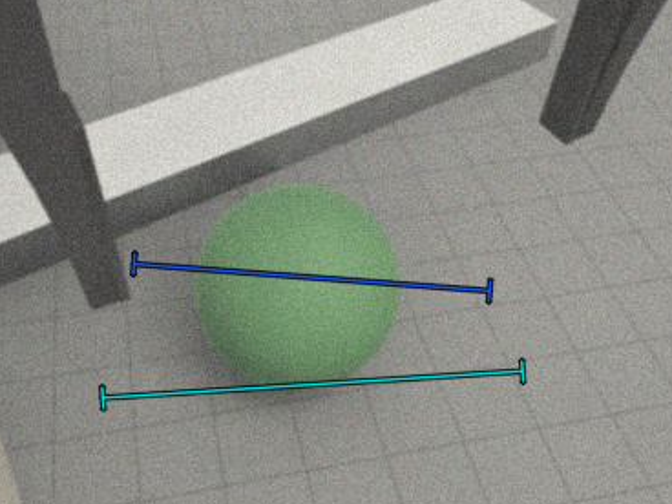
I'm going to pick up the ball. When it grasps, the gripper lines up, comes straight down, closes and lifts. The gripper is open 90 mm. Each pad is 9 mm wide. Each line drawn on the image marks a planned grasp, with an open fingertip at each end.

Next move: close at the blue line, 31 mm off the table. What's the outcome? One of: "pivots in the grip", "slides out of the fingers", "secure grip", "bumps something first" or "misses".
secure grip
